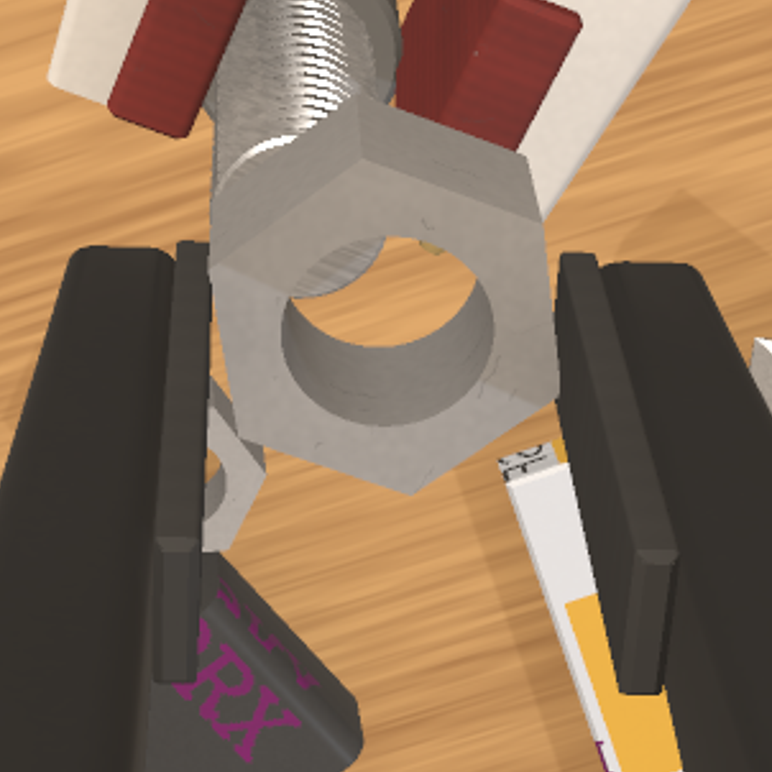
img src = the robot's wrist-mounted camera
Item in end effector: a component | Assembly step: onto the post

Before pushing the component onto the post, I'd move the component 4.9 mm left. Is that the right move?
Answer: Yes. It's already straight, so go ahead.

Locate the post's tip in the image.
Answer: (300, 220)

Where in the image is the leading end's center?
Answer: (380, 257)

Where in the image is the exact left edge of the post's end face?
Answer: (210, 226)

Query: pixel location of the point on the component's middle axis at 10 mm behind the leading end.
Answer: (387, 331)

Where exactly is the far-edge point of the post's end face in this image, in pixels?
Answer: (305, 300)

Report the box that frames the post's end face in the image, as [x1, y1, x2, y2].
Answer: [210, 137, 389, 300]

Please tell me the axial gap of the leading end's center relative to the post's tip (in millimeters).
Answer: 6.6 mm

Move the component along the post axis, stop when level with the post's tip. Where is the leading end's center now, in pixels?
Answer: (375, 213)

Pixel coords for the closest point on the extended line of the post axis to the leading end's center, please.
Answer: (301, 264)

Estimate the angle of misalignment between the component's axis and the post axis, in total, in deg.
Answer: 0°
